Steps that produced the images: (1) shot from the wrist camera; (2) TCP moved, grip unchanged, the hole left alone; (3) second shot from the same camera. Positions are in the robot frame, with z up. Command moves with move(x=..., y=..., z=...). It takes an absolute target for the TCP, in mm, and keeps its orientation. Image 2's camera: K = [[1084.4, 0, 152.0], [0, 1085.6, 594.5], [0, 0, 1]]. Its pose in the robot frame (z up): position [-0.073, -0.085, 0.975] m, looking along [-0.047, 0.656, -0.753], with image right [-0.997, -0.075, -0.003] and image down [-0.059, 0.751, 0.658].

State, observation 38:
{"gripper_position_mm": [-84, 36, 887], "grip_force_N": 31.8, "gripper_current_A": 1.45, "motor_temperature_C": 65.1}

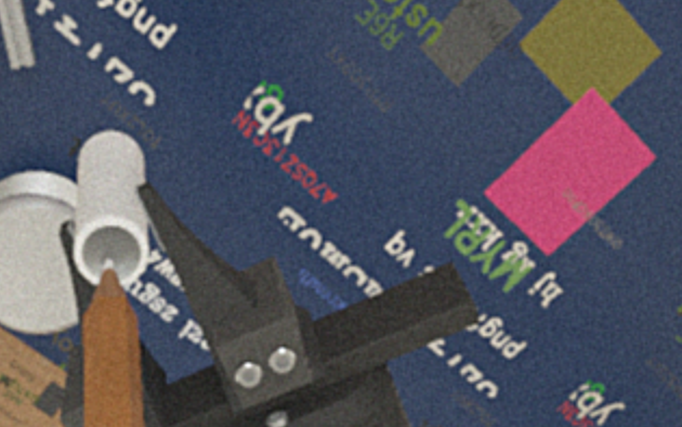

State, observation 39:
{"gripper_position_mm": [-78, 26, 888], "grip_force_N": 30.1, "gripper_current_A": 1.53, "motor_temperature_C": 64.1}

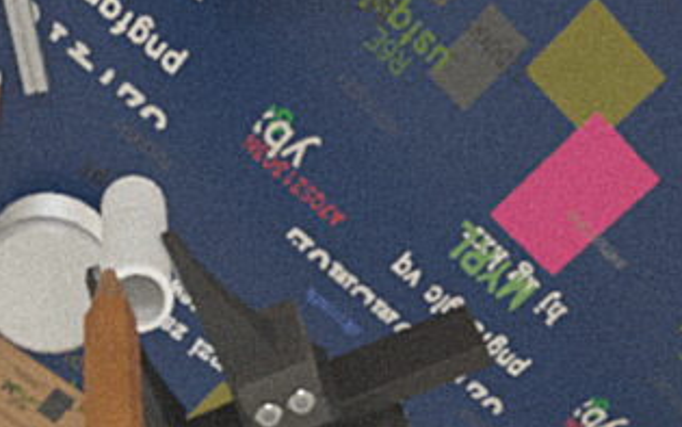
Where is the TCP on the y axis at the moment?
26

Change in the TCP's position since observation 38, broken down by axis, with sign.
[6, -10, 1]

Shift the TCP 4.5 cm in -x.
move(x=-123, y=26, z=888)

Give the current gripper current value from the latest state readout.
1.53 A
